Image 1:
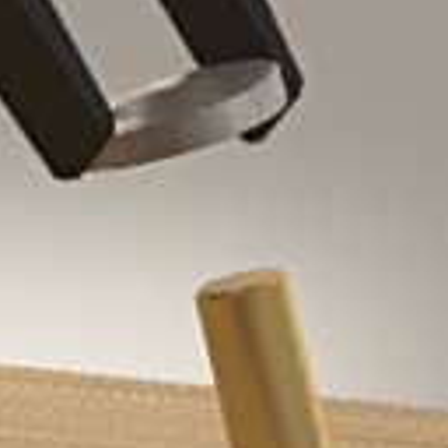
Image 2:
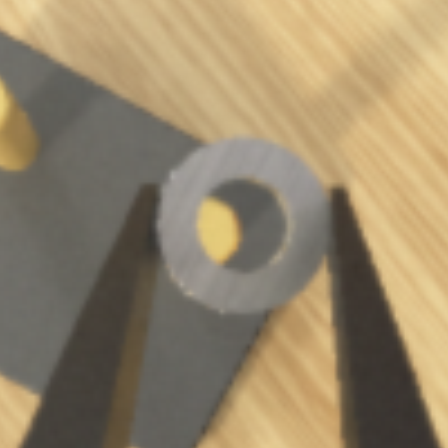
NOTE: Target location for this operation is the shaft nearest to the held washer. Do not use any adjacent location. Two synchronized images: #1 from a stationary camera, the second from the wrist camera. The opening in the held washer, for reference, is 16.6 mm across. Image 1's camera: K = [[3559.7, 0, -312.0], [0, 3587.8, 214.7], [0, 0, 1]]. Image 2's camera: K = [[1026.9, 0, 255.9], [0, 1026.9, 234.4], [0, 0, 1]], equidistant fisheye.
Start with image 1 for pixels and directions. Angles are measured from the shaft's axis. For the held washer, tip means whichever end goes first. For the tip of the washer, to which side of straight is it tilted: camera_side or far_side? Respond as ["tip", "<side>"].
["tip", "far_side"]
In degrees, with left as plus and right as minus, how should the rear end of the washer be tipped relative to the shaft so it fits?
-3.2°
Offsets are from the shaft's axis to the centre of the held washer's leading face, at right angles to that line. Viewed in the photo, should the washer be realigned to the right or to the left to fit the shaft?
Right
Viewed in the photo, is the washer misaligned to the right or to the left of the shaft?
Left
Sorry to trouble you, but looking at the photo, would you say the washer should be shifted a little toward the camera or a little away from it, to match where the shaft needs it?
away
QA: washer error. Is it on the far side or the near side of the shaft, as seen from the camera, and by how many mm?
Near side, 2.6 mm
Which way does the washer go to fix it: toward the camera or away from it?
Away from the camera, 2.6 mm.
